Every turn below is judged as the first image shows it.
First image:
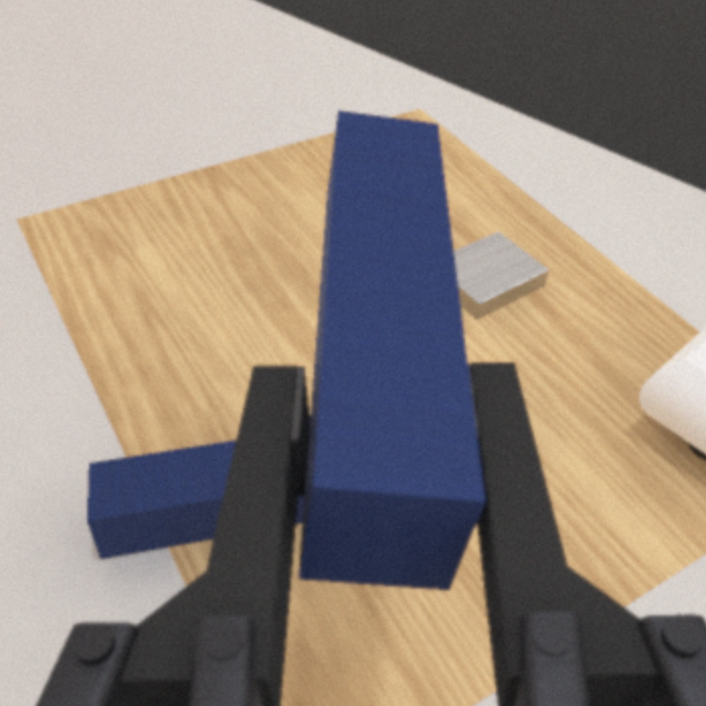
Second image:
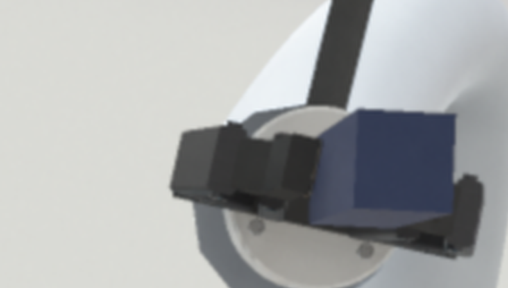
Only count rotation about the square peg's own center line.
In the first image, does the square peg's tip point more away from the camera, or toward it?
Away
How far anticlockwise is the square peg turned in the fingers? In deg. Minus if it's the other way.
-9
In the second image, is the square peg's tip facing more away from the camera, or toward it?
Toward
